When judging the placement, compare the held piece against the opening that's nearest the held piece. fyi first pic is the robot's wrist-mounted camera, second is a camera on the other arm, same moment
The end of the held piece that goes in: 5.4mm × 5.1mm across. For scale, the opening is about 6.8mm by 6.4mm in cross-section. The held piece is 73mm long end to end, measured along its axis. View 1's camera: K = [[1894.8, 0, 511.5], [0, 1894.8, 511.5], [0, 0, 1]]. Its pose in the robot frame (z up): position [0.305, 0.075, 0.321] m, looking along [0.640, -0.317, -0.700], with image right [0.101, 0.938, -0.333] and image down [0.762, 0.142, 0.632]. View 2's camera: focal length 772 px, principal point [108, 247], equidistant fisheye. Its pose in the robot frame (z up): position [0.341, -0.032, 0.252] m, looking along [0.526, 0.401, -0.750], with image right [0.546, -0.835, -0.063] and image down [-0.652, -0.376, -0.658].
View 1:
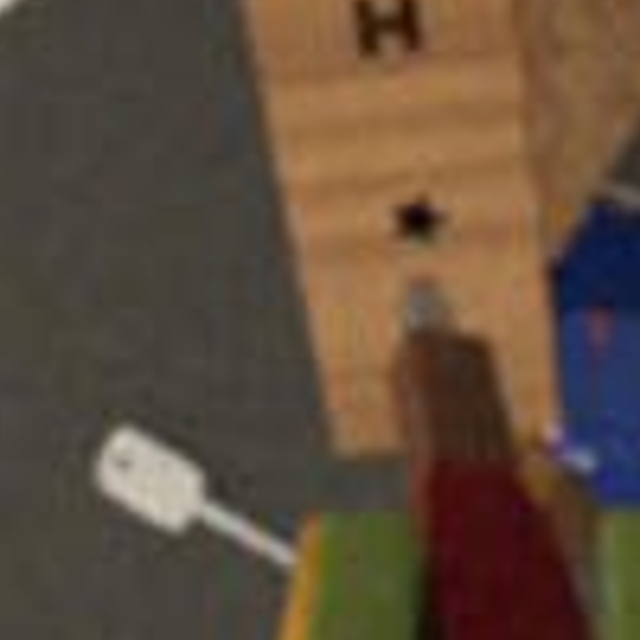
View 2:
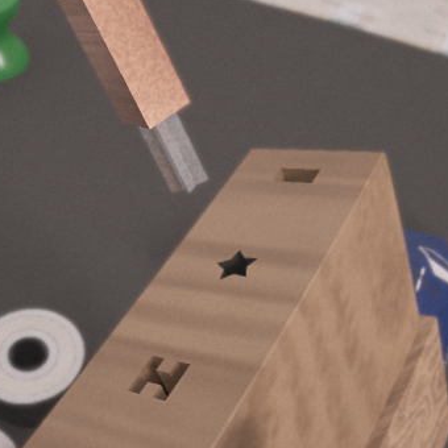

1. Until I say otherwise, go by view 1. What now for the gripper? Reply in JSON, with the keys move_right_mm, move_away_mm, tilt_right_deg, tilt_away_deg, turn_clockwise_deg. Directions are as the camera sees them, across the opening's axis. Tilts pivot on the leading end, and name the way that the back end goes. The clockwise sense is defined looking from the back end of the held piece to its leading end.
{"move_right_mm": 0.0, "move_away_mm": 2.2, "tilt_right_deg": -6, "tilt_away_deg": -1, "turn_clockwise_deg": -24}
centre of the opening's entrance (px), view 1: [417, 220]
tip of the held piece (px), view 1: [421, 290]
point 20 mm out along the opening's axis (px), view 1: [422, 325]
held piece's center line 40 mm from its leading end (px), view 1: [484, 557]
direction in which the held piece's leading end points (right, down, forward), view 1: [-0.17, -0.64, 0.75]
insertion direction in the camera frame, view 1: [-0.06, -0.64, 0.77]
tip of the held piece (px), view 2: [190, 183]
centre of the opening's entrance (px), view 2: [235, 265]
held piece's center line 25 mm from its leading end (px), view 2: [108, 20]
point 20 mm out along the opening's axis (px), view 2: [192, 156]
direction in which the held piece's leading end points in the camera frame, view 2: [0.45, 0.78, 0.45]
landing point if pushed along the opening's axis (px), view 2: [228, 275]
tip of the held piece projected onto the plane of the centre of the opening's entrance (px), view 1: [417, 202]
